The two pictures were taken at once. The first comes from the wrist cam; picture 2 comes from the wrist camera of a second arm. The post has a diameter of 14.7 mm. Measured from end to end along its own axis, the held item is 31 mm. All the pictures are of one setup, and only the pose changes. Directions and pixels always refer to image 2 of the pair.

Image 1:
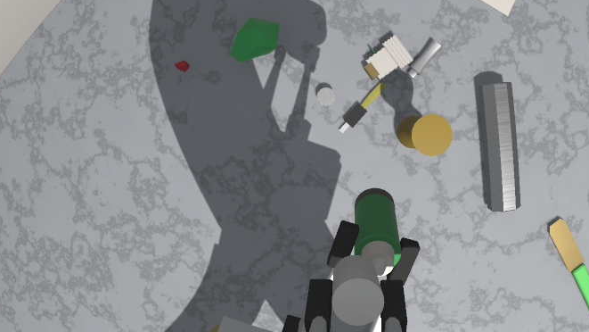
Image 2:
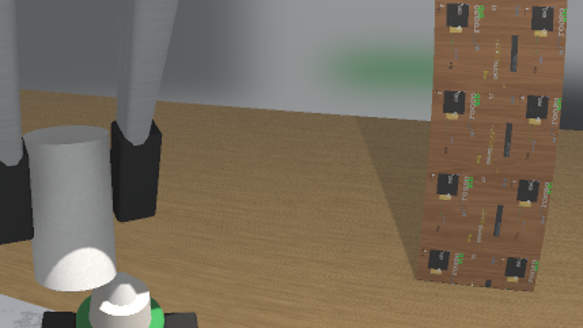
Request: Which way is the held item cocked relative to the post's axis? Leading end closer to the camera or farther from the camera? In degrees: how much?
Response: 20.4° closer

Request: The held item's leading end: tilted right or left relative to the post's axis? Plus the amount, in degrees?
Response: 3.0° right
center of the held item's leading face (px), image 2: (75, 274)

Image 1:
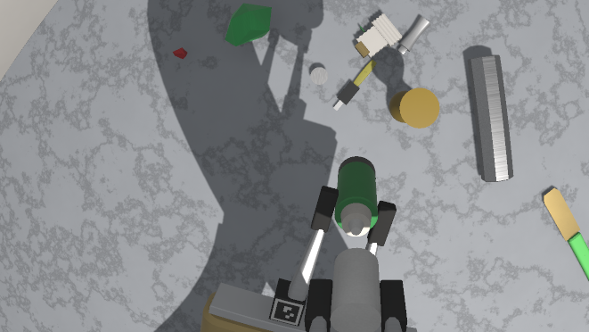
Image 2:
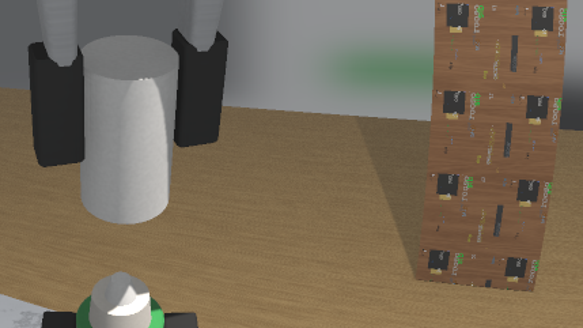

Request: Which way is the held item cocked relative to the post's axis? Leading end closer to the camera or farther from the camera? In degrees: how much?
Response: 0.5° farther

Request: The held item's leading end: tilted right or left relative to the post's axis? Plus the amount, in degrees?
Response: 0.1° left
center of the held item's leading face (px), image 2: (124, 196)

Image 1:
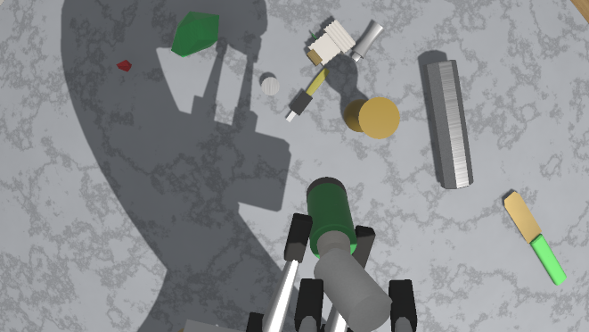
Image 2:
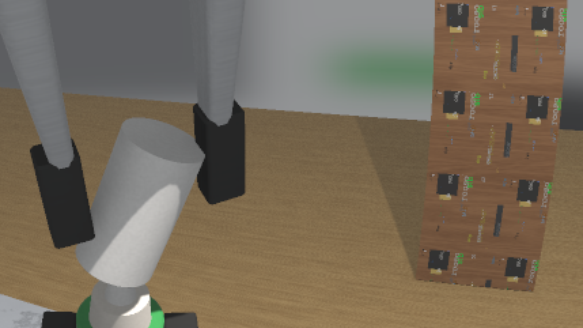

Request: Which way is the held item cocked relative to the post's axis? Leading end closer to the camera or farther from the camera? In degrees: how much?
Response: 8.1° closer

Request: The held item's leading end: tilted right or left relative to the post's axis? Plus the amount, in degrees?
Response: 17.7° left
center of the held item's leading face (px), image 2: (113, 261)

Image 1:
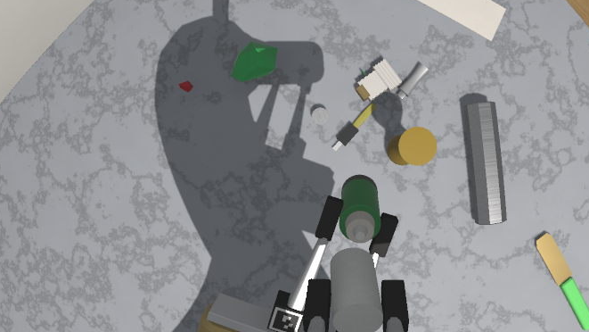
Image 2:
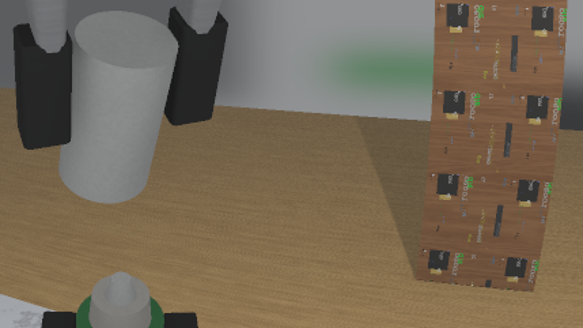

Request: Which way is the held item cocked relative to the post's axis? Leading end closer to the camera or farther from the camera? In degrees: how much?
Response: 7.8° farther

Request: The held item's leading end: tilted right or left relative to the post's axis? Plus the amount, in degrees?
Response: 7.3° left
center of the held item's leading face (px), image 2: (103, 171)
